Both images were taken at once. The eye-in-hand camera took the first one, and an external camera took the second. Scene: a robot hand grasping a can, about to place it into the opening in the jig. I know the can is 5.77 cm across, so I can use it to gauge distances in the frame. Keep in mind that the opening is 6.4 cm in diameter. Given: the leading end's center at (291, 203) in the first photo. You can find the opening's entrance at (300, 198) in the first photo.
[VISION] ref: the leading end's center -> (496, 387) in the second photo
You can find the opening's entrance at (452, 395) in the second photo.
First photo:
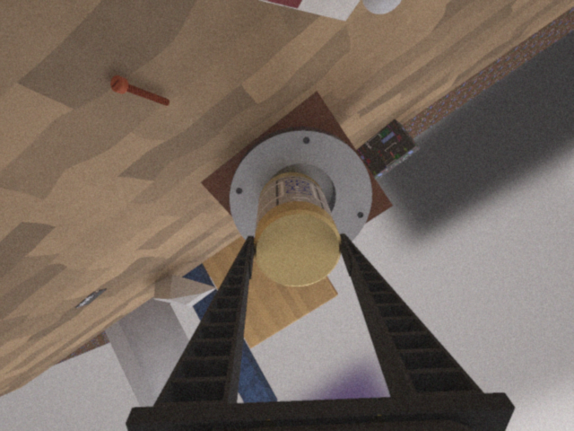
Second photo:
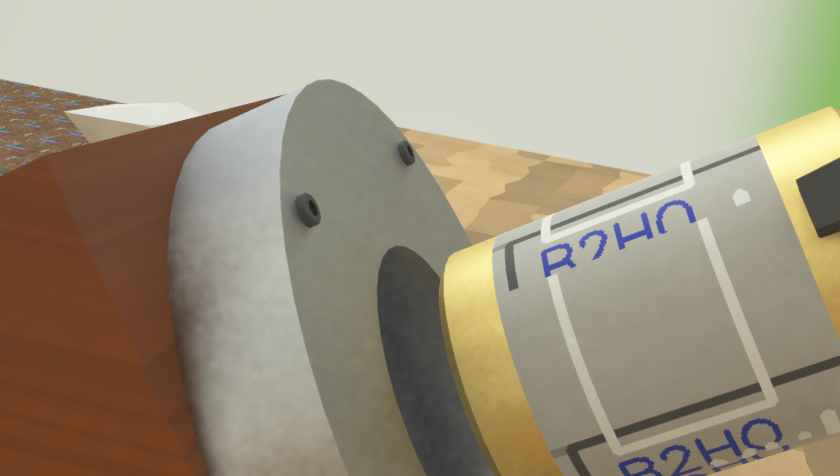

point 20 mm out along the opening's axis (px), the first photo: (302, 207)
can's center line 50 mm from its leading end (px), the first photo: (295, 229)
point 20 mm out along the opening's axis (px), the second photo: (544, 362)
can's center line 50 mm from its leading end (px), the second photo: (733, 304)
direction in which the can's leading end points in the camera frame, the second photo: [-0.89, 0.36, 0.27]
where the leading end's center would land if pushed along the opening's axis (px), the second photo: (465, 398)
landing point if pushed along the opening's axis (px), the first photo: (291, 200)

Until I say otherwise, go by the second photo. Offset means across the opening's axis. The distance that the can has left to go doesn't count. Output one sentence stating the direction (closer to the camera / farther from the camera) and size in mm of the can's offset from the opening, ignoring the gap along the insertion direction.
The can is 8.2 mm farther from the camera.

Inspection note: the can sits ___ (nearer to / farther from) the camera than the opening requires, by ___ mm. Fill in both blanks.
Farther from, 8.2 mm

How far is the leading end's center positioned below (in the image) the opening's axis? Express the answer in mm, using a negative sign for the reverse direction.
1.5

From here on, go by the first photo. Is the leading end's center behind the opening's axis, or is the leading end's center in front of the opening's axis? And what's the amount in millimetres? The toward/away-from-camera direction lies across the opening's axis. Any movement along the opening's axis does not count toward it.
behind, 0.4 mm
